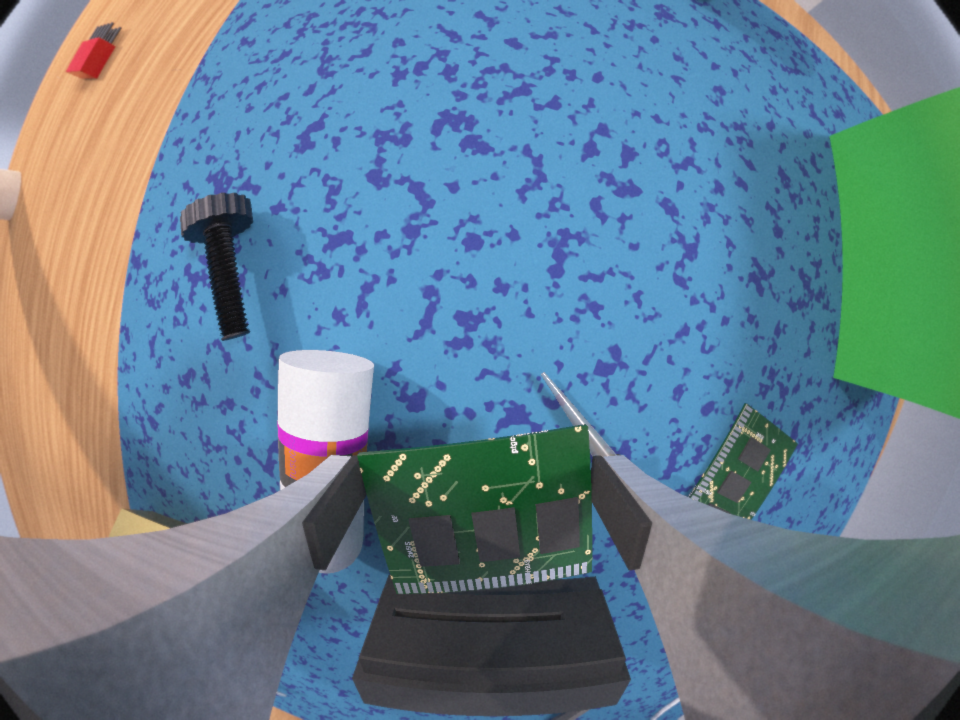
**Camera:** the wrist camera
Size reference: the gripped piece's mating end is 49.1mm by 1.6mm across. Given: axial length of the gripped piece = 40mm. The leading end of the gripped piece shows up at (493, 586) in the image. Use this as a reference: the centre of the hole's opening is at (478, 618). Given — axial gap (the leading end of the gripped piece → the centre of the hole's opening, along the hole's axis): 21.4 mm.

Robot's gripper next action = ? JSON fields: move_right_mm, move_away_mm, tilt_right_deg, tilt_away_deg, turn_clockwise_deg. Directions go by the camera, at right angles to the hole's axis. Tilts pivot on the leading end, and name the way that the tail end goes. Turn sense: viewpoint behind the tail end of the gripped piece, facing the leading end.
{"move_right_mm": -4.0, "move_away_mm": 7.1, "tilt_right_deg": 8, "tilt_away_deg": -3, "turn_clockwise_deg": 2}
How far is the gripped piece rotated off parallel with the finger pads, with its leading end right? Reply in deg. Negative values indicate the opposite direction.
7.8
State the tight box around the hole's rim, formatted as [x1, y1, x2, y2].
[394, 609, 562, 618]
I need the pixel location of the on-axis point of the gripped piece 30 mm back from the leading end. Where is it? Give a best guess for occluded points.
(477, 483)
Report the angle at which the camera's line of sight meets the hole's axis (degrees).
39.8°
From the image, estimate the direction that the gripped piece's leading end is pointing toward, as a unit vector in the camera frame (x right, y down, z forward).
[0.14, 0.99, 0.10]
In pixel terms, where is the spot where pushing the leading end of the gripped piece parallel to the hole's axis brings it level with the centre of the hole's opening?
(491, 635)
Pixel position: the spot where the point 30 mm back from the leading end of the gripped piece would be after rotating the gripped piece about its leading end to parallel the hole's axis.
(496, 485)
